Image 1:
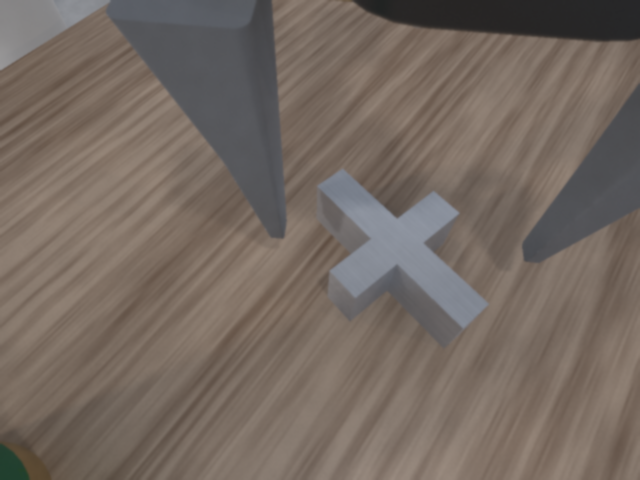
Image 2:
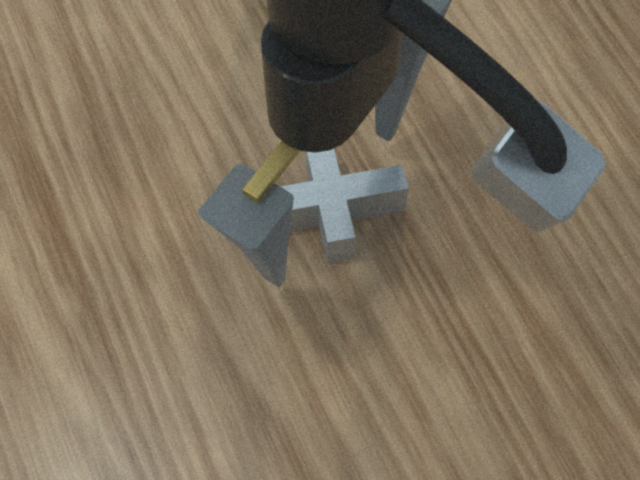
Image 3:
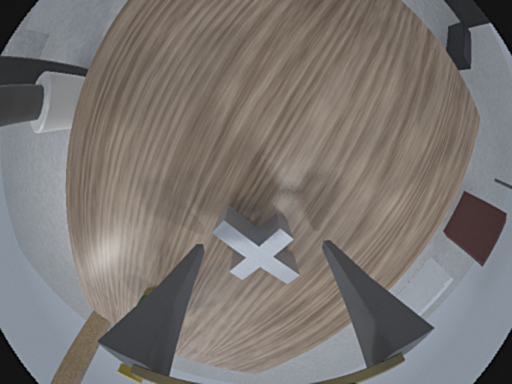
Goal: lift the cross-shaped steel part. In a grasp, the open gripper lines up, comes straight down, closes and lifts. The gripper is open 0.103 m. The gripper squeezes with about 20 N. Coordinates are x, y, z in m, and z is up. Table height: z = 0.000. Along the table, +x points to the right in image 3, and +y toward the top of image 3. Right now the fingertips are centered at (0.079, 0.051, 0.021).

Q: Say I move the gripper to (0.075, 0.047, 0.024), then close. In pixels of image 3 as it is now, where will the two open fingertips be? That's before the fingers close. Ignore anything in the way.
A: (199, 253) and (318, 250)

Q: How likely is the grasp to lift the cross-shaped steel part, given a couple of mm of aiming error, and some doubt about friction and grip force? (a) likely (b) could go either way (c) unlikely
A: a
